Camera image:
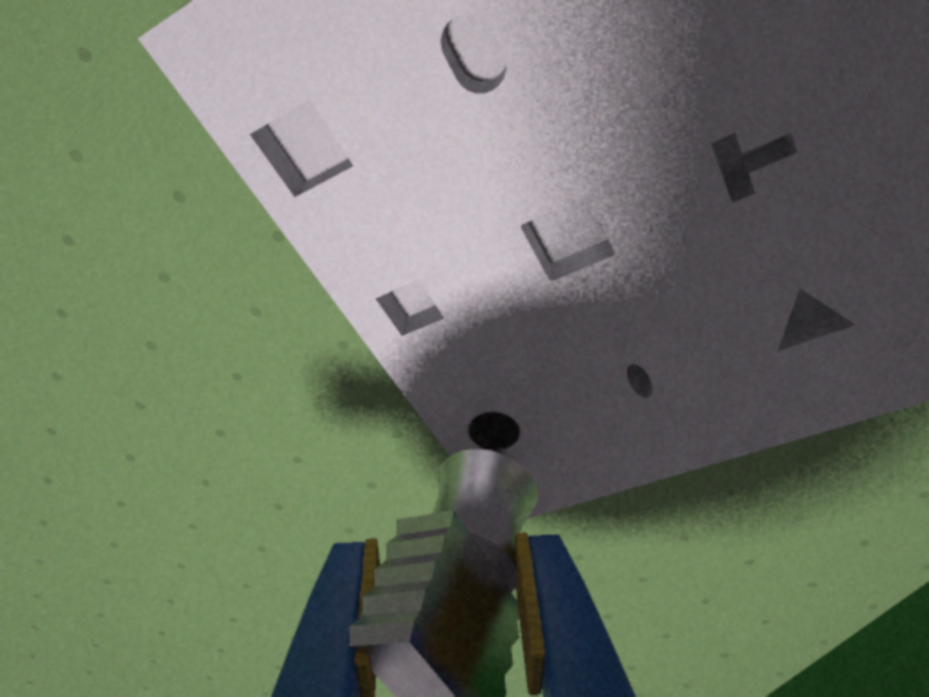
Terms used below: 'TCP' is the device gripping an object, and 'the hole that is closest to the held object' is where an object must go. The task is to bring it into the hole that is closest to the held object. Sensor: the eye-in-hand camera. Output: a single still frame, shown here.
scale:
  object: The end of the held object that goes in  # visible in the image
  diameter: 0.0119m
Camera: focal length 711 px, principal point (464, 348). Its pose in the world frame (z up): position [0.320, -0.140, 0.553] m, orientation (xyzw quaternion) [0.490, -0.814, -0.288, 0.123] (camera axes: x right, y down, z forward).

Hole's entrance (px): (494, 431)
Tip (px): (495, 463)
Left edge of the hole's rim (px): (467, 429)
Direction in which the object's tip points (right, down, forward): [0.26, -0.58, 0.77]
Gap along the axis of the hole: 5.9 mm
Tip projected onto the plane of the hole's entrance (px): (496, 446)
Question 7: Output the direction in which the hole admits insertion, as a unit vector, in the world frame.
[0.00, 0.00, -1.00]
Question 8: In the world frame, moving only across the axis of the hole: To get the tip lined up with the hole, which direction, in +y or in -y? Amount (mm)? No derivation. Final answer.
-y, 1.7 mm
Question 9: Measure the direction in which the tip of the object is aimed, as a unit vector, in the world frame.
[-0.08, -0.17, -0.98]
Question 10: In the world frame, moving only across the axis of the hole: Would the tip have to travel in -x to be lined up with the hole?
No
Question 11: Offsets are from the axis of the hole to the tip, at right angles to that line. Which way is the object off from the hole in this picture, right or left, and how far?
Right, 0.9 mm
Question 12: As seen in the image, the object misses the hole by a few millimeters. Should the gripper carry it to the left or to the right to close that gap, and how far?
To the left, 0.9 mm
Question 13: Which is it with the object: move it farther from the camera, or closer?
Move it closer to the camera, 4.7 mm.
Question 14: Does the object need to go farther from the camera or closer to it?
Closer to the camera, by 4.7 mm.
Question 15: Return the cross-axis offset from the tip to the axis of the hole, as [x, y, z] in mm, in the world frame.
[4.5, -1.7, 0.0]
